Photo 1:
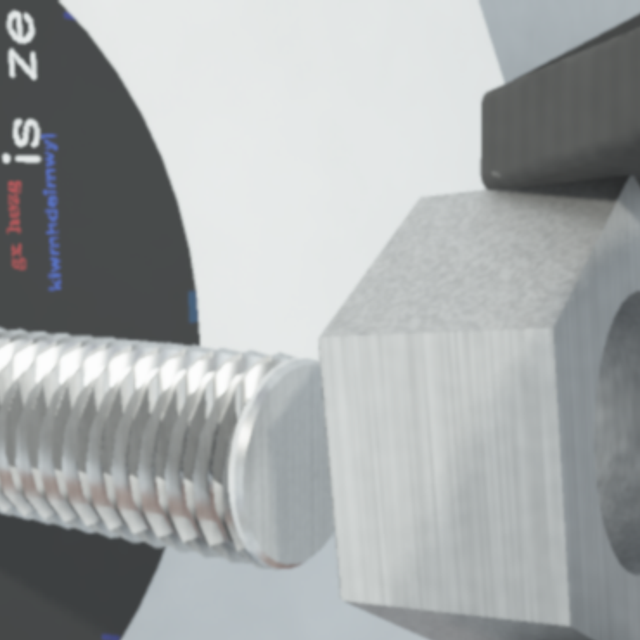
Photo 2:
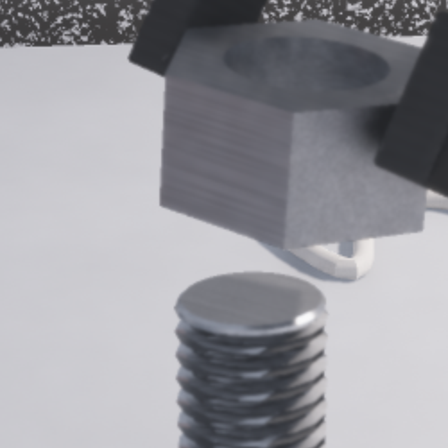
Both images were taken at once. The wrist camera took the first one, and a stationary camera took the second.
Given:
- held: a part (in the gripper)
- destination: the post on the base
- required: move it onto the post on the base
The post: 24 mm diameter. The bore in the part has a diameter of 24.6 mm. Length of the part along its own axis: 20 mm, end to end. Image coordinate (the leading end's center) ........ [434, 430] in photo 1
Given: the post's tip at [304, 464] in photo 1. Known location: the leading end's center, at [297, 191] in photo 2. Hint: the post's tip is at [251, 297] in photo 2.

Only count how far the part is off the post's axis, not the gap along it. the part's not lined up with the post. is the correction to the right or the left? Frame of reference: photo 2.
to the left
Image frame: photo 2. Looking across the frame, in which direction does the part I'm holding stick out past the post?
To the right.
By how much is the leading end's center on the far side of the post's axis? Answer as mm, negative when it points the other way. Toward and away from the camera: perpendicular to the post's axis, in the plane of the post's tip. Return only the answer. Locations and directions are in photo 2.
-1
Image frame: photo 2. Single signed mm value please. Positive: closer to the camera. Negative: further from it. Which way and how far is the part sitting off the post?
1
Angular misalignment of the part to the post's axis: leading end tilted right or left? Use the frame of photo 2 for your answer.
left
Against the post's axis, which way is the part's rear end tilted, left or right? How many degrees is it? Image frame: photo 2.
right, 4.0°
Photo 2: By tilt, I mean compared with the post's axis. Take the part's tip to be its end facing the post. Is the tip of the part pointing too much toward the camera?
No
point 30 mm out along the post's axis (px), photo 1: [567, 503]
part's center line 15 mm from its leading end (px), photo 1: [584, 432]
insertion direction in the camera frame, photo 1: [-0.83, -0.10, 0.55]
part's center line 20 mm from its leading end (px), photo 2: [306, 65]
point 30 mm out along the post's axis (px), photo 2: [249, 110]
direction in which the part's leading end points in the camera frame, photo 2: [-0.08, 0.93, 0.35]
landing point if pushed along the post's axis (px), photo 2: [297, 299]
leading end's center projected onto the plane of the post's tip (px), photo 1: [285, 412]
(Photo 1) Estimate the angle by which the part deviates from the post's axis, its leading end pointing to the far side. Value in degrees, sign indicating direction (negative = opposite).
0.8
